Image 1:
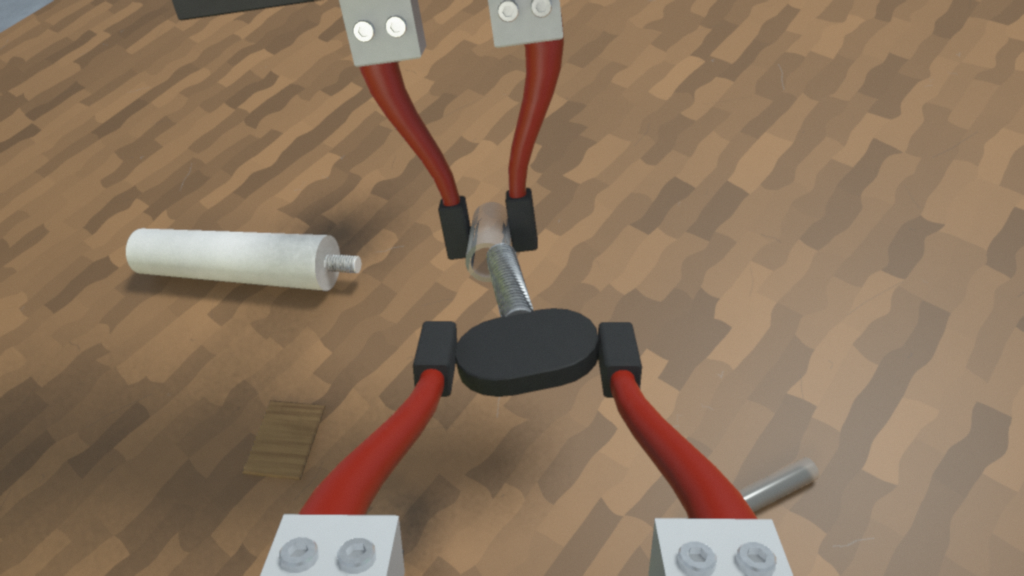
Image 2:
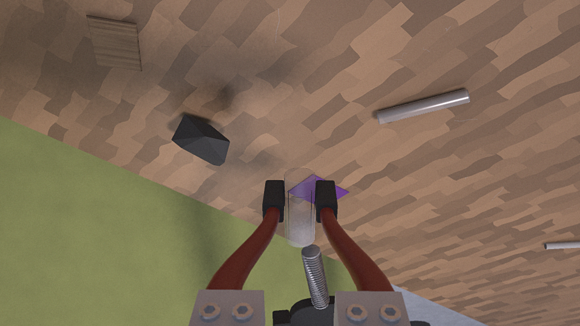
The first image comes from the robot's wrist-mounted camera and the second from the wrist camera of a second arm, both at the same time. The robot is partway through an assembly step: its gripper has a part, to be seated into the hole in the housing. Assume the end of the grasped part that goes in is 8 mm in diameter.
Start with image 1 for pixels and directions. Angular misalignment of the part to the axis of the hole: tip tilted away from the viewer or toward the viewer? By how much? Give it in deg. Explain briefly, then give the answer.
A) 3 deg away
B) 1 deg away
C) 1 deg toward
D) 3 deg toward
Tip at (500, 255)
50 mm back along its center line: (534, 376)
If it were straight, that would be at (492, 364)
The difference has a component of 10.6 px away from the viewer
At about 4.06 px/mm, that's 10.6 / 4.06 = 2.6 mm
Its tail end leans asin(2.6 / 50) = 3° that way, so its tip points toward the viewer
So: D

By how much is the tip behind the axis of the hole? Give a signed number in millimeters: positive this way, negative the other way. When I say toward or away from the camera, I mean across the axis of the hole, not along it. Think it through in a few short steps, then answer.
Image 1: tip at (500, 255), hole at (487, 262)
Image 2: tip at (310, 250), hole at (299, 238)
Let g be the gap along the axis, d the offset away from image 1's camera, and s the offset to the right in image 1
s ≈ 3.4 mm
In image 1 it looks -2.2 mm out along the axis: 0.45 g + 0.89 d - 0.02 s = -2.2
In image 2 it looks 4.9 mm out along the axis: 0.8 g - 0.59 d - 0.14 s = 4.9
Solving: g = 3.6 mm, d = -4.2 mm
So: -4.2

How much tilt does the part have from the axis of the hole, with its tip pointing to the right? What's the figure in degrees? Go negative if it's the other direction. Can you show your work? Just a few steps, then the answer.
Tip at (500, 255)
50 mm back along its center line: (534, 376)
If it were straight, that would be at (492, 364)
The difference has a component of 43.4 px to the right
At about 4.91 px/mm, that's 43.4 / 4.91 = 8.8 mm
Its tail end leans asin(8.8 / 50) = 10° that way, so its tip points to the left
So: -10

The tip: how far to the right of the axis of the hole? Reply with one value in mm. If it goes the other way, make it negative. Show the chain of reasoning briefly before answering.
Tip at (500, 255), hole at (487, 262)
Gap along the axis ≈ 3.6 mm
Pushed straight in, it lands at (501, 249)
Its miss has a component of 12.7 px to the right
Scale that way ≈ 3.76 px/mm
Offset = 12.7 / 3.76 = 3.4 mm
So: 3.4
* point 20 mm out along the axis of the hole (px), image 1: (483, 299)
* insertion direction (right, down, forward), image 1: [0.02, -0.48, 0.88]
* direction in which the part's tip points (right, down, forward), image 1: [-0.15, -0.53, 0.83]
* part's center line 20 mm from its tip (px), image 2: (317, 285)
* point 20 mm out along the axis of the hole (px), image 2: (299, 276)
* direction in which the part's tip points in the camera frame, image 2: [-0.17, -0.83, -0.53]
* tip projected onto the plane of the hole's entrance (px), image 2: (310, 243)
